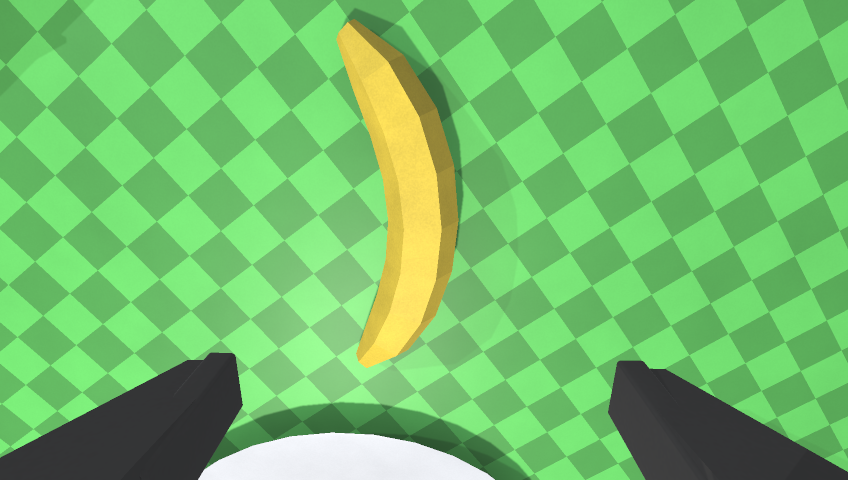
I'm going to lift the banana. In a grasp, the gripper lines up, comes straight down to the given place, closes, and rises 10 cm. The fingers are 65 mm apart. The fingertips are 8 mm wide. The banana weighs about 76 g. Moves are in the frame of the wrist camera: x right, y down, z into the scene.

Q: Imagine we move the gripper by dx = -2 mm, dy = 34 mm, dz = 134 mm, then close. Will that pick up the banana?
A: No.

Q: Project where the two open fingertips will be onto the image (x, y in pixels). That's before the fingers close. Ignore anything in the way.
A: [353, 360] and [486, 362]
